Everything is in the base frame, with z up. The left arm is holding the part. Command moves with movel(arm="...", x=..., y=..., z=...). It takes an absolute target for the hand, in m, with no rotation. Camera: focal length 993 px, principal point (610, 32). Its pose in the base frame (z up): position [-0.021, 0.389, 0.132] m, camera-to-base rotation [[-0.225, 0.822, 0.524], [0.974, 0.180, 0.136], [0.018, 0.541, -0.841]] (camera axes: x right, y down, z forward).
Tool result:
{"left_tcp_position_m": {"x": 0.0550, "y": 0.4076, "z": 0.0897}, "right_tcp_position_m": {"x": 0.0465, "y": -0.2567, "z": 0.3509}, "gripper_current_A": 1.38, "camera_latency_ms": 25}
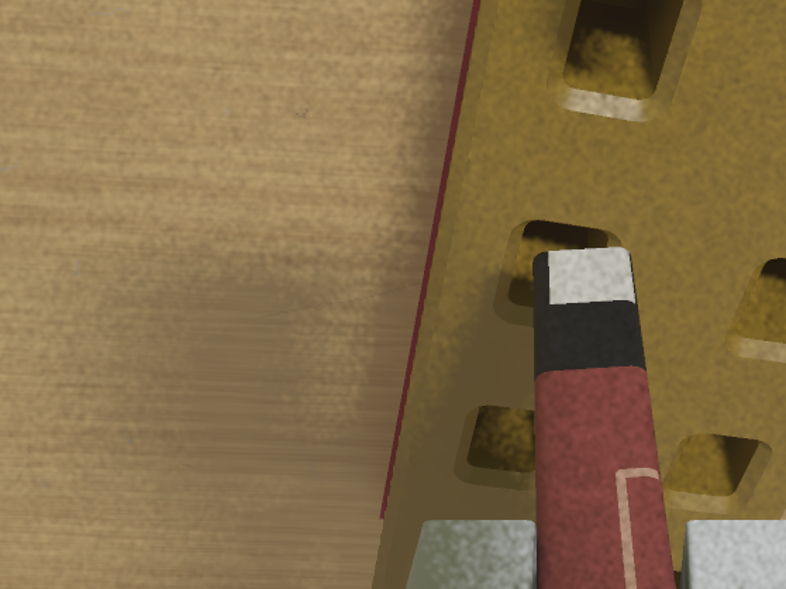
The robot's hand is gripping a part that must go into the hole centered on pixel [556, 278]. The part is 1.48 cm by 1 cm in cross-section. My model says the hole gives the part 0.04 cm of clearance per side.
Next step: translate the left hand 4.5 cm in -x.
movel(arm="left", x=0.0100, y=0.4076, z=0.0897)
